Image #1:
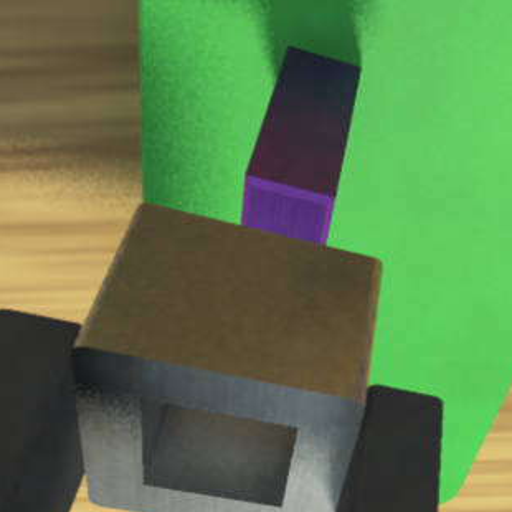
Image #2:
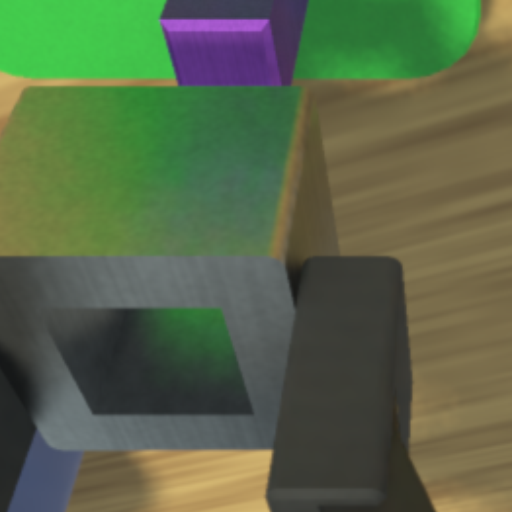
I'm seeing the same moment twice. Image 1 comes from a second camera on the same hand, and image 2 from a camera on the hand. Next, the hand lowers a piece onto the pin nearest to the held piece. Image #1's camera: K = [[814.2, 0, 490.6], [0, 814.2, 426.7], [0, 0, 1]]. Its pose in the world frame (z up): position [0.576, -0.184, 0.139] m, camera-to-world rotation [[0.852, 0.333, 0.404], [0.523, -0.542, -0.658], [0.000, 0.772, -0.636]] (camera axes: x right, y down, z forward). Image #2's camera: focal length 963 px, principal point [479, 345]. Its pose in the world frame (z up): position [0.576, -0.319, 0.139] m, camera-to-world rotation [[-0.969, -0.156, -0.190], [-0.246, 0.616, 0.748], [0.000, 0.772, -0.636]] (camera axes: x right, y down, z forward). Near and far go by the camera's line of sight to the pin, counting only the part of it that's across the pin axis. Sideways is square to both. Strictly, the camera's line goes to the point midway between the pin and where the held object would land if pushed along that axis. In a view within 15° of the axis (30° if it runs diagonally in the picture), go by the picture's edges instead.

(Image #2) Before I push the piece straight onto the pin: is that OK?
Yes. It's lined up and straight, so push it straight on.
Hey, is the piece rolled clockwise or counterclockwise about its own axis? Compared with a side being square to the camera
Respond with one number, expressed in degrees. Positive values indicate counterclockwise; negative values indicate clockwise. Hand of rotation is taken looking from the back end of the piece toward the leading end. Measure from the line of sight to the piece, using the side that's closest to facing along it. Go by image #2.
+23
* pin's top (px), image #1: [284, 225]
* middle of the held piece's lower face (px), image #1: [255, 315]
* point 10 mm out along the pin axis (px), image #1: [271, 275]
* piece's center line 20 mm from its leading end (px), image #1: [218, 453]
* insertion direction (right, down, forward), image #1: [0.00, -0.77, 0.64]
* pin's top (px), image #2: [223, 71]
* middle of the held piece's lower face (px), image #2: [199, 195]
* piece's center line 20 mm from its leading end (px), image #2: [154, 359]
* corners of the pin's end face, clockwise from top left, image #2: [167, 31], [261, 31], [276, 108], [189, 108]
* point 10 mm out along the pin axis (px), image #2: [207, 130]
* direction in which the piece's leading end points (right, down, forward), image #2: [0.00, -0.77, 0.64]
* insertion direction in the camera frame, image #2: [0.00, -0.77, 0.64]
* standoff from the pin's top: 18.5 mm
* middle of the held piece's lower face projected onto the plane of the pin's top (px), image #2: [230, 80]
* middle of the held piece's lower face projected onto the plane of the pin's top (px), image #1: [281, 217]
